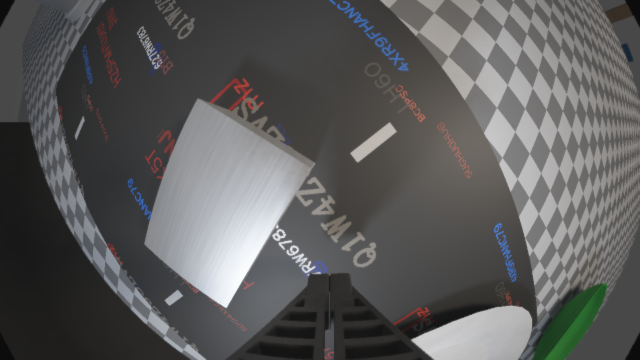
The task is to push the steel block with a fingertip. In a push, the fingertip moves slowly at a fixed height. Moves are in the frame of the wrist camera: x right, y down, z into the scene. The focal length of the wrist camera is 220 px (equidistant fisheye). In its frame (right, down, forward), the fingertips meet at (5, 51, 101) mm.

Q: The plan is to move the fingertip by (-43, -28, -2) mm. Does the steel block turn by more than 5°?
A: No.

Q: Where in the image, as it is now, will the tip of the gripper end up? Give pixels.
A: (240, 228)

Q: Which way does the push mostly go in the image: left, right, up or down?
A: left

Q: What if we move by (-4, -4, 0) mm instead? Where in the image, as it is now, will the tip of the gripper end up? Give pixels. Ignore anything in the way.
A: (321, 275)
